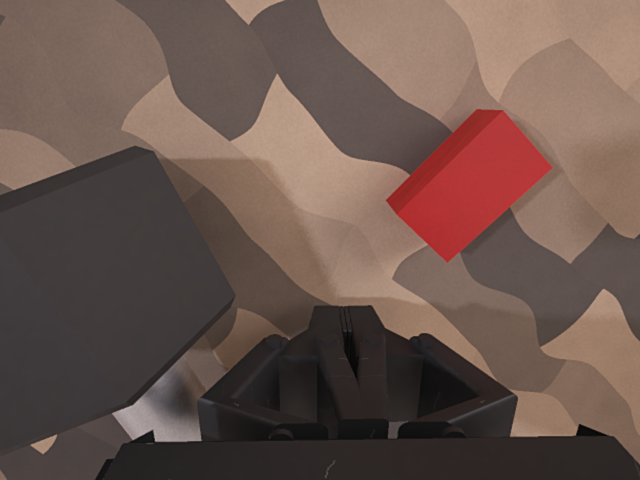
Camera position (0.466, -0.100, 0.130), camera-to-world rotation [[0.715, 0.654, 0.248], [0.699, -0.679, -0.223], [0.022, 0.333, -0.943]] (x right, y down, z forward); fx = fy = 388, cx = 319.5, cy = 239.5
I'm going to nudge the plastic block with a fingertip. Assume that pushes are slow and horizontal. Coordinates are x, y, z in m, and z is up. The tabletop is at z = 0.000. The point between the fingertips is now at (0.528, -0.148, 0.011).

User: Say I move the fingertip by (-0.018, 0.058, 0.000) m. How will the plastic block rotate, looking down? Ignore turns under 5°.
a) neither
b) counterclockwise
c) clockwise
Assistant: c
